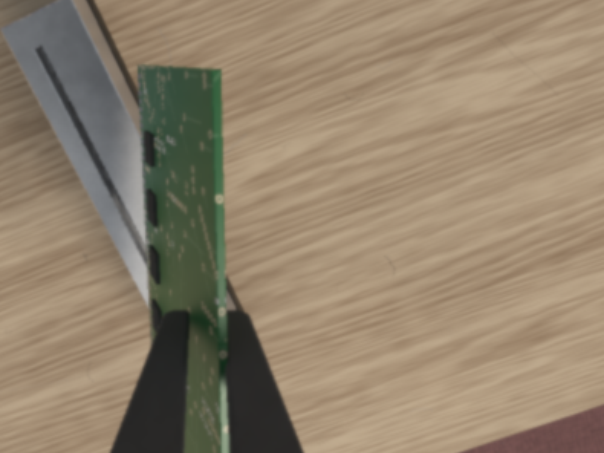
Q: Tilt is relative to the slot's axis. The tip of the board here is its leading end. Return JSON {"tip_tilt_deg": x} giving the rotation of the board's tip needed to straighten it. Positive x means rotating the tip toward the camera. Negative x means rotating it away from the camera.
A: {"tip_tilt_deg": 7}

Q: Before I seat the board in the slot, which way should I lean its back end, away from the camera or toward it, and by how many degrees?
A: Away from the camera, by 7 degrees.

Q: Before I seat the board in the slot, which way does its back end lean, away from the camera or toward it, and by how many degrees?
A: Toward the camera, by 7 degrees.

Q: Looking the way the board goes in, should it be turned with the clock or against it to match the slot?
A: Against it

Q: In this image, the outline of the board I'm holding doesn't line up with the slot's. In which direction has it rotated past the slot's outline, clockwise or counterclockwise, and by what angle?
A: Clockwise, 23°.

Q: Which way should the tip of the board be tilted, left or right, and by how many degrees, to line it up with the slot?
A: Right, 11 degrees

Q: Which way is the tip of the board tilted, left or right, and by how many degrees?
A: Left, 11 degrees

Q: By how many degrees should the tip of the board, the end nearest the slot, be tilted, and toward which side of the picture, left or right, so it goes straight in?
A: 11° to the right

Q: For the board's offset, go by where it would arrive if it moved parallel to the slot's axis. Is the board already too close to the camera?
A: No

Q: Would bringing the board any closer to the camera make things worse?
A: No

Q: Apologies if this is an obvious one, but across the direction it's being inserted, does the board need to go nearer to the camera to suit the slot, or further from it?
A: nearer

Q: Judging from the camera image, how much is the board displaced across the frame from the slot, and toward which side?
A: 8.6 mm toward the right

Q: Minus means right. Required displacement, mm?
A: 8.6 mm
